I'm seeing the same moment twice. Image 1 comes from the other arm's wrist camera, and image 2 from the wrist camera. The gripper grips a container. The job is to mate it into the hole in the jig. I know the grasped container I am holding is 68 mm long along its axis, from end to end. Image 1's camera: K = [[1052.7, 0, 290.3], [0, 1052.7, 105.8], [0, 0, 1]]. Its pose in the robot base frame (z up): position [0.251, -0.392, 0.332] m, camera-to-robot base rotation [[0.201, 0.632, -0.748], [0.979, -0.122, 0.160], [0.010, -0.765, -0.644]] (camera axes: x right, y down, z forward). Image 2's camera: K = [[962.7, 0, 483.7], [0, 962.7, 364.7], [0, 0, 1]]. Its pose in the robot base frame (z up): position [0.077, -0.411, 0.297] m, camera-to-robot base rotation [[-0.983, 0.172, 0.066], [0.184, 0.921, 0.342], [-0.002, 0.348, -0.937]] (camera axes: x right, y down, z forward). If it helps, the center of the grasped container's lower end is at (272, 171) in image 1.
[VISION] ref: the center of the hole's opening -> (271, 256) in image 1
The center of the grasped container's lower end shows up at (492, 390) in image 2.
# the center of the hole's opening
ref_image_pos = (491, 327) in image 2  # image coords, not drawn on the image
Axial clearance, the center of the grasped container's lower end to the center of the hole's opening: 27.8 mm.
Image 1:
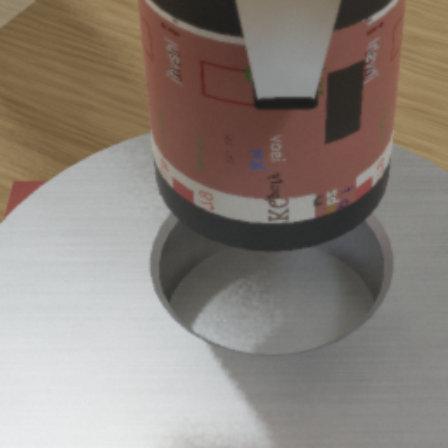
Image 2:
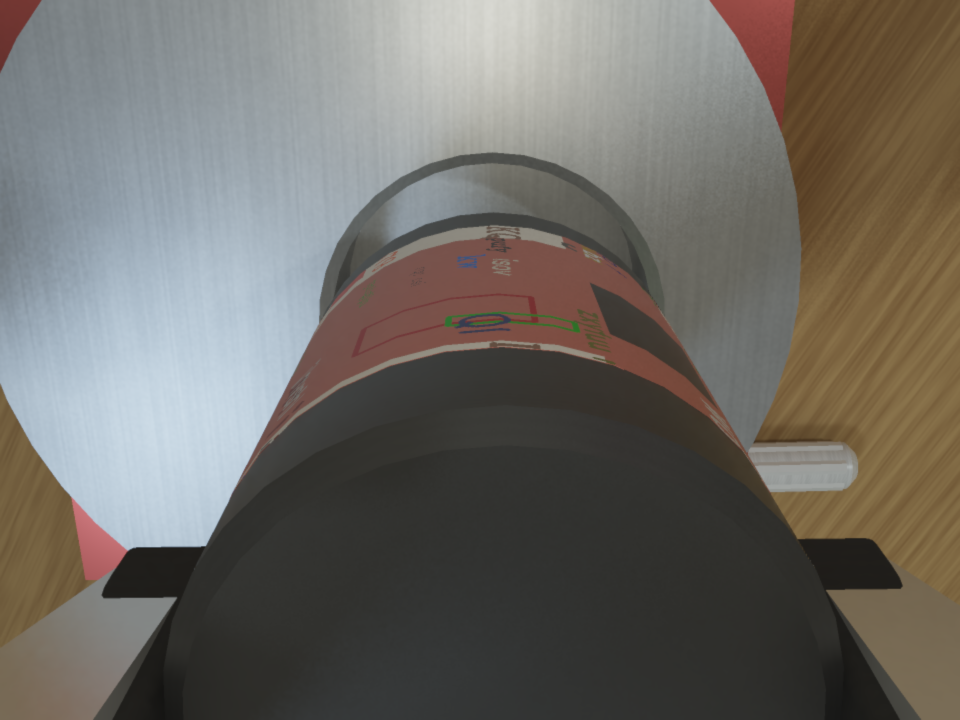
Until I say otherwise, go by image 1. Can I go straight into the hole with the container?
Yes. It's lined up and straight, so guide it straight in.
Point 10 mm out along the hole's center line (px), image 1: (271, 227)
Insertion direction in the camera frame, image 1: [-0.01, 0.77, 0.64]
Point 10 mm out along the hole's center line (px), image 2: (492, 347)
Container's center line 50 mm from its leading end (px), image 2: (499, 593)
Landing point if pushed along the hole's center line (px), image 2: (491, 328)
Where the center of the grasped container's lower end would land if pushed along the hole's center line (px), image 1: (272, 256)
